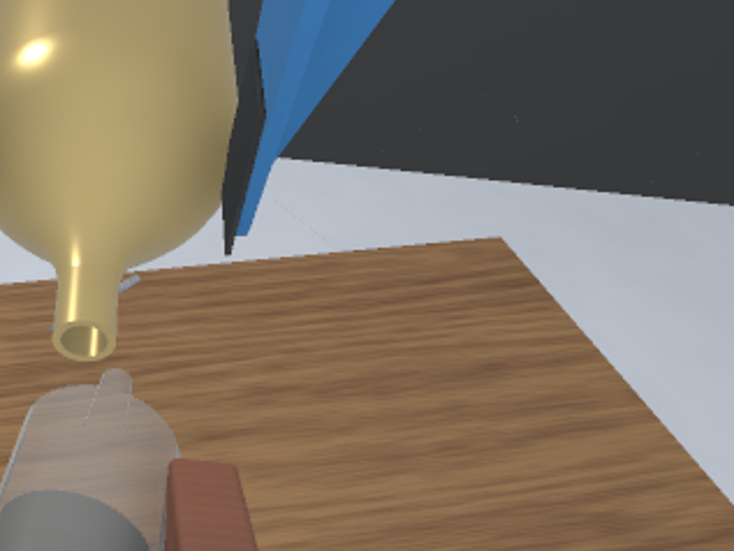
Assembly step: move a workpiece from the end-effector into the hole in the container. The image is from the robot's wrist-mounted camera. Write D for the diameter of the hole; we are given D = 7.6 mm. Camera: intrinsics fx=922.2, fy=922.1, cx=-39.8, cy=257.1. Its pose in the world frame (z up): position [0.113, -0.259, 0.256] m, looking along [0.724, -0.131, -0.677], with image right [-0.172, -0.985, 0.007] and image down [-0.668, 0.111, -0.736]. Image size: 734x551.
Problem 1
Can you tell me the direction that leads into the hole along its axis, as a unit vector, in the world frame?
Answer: [0.95, -0.32, 0.04]

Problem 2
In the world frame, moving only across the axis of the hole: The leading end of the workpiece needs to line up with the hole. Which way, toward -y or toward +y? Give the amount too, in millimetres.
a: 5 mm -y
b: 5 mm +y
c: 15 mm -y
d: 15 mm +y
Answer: b

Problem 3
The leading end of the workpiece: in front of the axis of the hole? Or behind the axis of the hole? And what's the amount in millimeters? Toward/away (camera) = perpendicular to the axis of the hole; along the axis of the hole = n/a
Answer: 0 mm

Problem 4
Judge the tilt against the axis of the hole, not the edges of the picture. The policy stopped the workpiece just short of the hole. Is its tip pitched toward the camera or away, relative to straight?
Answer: Its tip is pitched away from the camera.

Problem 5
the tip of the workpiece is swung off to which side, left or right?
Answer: right

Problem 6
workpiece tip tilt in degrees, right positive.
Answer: 9

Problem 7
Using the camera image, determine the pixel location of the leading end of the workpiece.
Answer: [117, 379]

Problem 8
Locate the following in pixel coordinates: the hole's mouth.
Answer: [83, 341]

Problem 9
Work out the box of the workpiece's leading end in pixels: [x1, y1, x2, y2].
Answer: [102, 368, 132, 391]

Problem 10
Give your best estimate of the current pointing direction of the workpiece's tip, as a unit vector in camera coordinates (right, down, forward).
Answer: [0.31, -0.54, 0.79]

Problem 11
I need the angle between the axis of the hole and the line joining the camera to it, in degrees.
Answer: 50

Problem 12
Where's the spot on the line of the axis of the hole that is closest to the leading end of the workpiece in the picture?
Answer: [81, 379]

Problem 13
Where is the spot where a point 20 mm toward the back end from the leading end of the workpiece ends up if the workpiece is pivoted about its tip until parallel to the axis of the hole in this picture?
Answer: [113, 492]

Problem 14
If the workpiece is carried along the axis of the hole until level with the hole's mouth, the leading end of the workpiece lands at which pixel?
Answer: [118, 341]
